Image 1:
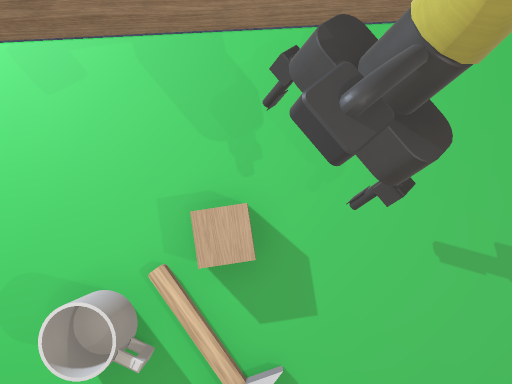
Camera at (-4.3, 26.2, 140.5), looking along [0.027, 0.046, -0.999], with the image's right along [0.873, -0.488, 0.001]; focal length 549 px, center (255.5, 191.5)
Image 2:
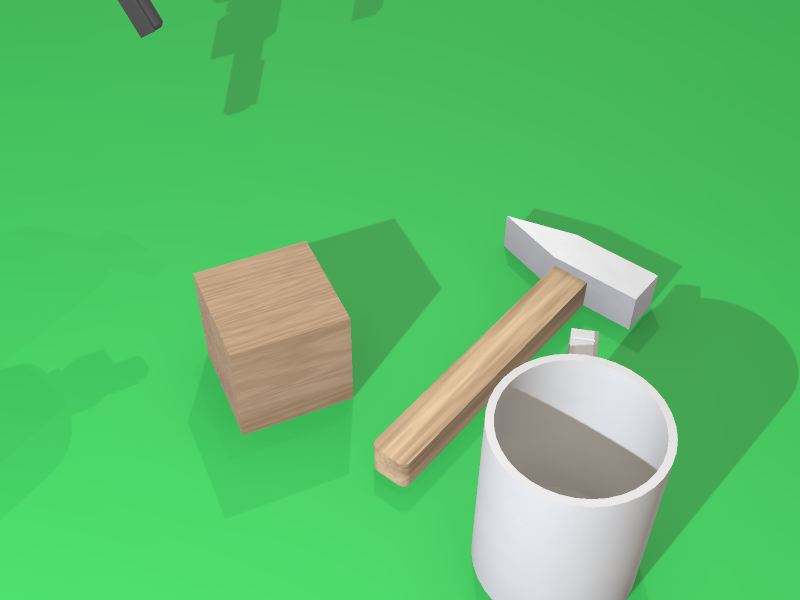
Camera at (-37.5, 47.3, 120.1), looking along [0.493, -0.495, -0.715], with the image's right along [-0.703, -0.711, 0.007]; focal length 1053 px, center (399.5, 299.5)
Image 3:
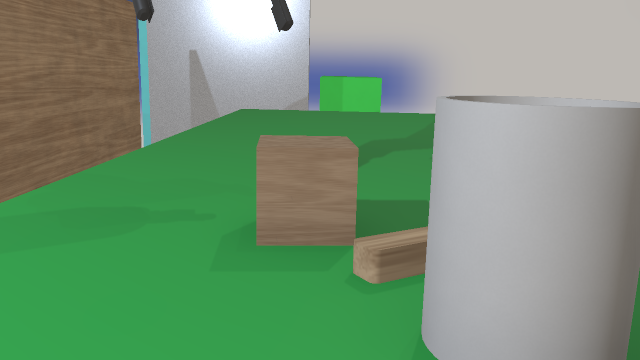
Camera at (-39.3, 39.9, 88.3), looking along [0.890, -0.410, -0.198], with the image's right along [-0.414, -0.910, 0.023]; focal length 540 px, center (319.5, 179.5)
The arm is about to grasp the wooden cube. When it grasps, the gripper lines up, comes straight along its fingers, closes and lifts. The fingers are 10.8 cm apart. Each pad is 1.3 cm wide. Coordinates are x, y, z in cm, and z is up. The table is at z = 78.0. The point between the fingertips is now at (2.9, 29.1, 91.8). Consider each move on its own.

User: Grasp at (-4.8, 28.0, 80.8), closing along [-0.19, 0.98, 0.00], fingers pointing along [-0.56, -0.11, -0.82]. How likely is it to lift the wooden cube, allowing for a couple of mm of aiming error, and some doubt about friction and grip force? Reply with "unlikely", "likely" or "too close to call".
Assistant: unlikely

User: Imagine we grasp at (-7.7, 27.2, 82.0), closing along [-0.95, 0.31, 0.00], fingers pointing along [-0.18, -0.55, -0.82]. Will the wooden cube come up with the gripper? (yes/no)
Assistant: yes

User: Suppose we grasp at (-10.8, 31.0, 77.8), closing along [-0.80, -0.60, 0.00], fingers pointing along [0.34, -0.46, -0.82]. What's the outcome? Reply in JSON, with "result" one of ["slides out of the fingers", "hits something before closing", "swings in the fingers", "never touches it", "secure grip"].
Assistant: {"result": "hits something before closing"}

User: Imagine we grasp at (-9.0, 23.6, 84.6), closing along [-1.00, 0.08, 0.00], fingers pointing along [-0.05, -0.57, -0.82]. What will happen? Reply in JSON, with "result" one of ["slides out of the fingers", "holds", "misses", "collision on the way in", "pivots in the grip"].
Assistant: {"result": "misses"}

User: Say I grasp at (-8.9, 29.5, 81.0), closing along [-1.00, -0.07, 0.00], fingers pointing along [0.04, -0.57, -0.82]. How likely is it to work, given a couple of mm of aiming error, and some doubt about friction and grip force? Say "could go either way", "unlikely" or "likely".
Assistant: unlikely

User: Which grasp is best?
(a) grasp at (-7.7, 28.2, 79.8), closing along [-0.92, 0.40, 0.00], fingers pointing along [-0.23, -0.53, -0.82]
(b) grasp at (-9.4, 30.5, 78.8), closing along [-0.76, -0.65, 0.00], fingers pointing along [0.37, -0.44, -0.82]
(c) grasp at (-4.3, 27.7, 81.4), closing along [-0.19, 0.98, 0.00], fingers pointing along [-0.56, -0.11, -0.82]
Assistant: (a)

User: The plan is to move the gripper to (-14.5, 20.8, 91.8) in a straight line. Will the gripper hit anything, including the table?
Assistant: No.

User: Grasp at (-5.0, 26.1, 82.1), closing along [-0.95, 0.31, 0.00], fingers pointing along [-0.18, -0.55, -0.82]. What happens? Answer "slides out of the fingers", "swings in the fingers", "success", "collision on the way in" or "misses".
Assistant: collision on the way in

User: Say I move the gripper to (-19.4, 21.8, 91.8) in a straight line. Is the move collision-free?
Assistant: Yes.
